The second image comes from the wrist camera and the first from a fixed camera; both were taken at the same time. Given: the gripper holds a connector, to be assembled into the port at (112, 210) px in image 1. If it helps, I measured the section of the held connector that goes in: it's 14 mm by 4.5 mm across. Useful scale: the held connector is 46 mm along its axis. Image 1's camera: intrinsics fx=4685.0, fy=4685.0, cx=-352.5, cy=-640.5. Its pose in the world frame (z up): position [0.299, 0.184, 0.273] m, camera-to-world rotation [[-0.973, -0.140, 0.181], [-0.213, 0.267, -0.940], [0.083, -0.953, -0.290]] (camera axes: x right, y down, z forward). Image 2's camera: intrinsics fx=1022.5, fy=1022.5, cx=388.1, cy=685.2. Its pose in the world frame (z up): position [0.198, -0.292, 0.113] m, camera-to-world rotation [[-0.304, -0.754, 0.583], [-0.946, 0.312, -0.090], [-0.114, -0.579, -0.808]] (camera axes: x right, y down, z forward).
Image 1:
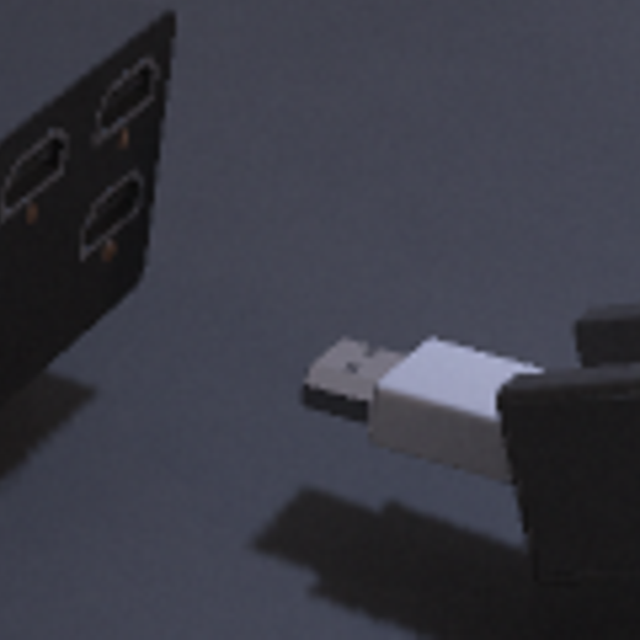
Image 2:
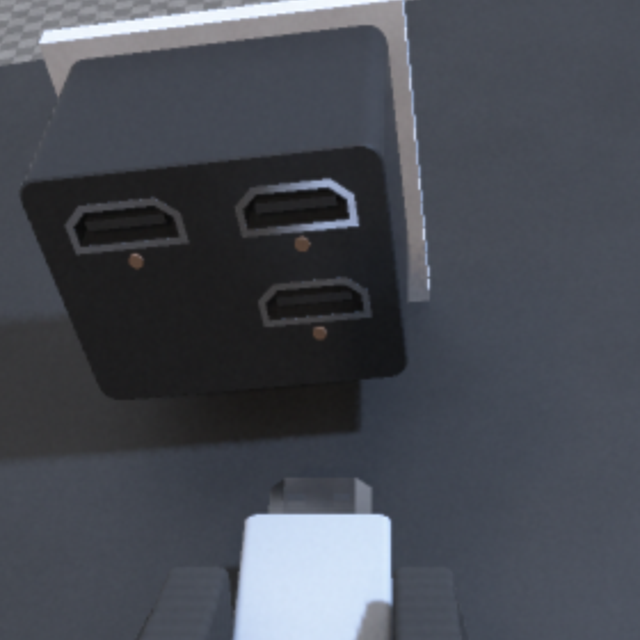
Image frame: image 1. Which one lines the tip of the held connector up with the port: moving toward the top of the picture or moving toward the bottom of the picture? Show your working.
Leading end at [323, 368], port at [112, 210]
Gap along the axis ≈ 27.8 mm
Pushed straight in, it lands at [104, 293]
Its miss has a component of 80.9 px toward the bottom of the picture
Scale that way ≈ 8.67 px/mm
Offset = 80.9 / 8.67 = 9.3 mm
So: Up
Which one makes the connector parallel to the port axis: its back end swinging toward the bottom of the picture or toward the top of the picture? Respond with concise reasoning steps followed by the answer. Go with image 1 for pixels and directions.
Leading end at [323, 368]
10 mm back along its center line: [406, 392]
If it were straight, that would be at [405, 397]
The difference has a component of 5.0 px toward the top of the picture
At about 8.94 px/mm, that's 5.0 / 8.94 = 0.6 mm
Its back end leans asin(0.6 / 10) = 3° that way, so its leading end points toward the bottom of the picture
So: Down
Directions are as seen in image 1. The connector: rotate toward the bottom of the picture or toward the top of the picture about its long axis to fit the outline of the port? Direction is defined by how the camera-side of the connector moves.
Down
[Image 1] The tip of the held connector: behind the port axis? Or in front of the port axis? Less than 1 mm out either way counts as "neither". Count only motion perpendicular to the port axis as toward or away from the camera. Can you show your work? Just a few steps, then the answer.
Image 1: leading end at [323, 368], port at [112, 210]
Image 2: leading end at [321, 489], port at [313, 301]
Let g be the gap along the axis, d the offset away from image 1's camera, and s the offset downward in image 1
s ≈ 9.3 mm
In image 1 it looks 28.2 mm out along the axis: 0.94 g + 0.34 d = 28.2
In image 2 it looks 3.4 mm across the axis (right is positive): 0.97 d - 0.25 s = 3.4
Solving: g = 27.9 mm, d = 5.9 mm
So: Behind
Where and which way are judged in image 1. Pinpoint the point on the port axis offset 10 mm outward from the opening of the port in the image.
[190, 236]
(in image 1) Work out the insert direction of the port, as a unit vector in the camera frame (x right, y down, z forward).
[-0.86, -0.22, 0.47]
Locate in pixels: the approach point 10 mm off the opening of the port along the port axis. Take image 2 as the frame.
[309, 343]
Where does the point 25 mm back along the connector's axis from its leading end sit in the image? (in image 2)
[314, 621]
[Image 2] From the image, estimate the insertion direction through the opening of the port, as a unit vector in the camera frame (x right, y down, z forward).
[0.01, -0.81, 0.58]
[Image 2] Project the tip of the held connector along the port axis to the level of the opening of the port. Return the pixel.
[330, 363]
